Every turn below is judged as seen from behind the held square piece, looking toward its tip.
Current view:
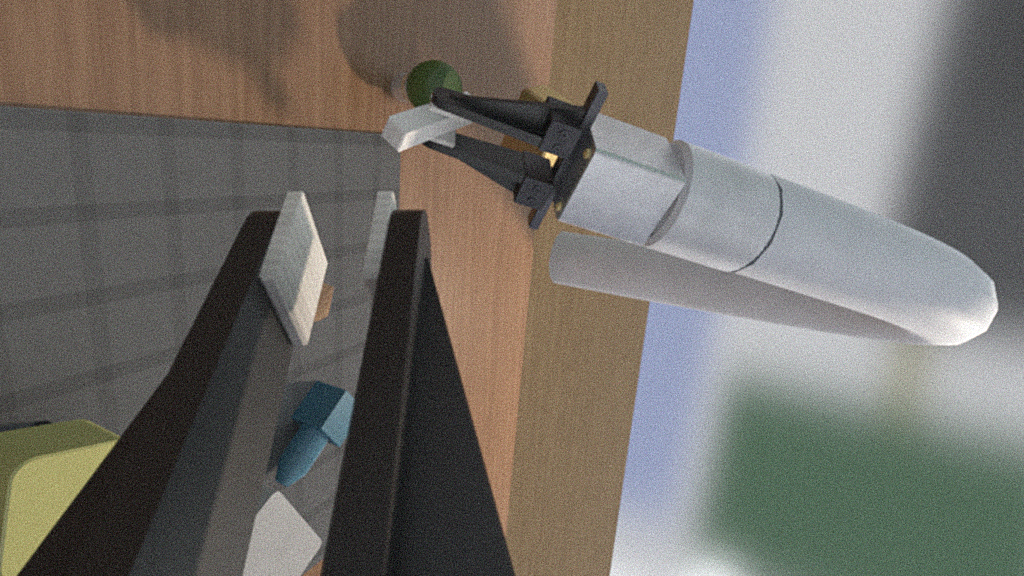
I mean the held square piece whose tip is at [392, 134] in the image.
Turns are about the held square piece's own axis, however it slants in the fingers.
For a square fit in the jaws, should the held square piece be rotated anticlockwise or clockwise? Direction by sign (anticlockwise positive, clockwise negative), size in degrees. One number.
-9

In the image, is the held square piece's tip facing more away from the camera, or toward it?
toward
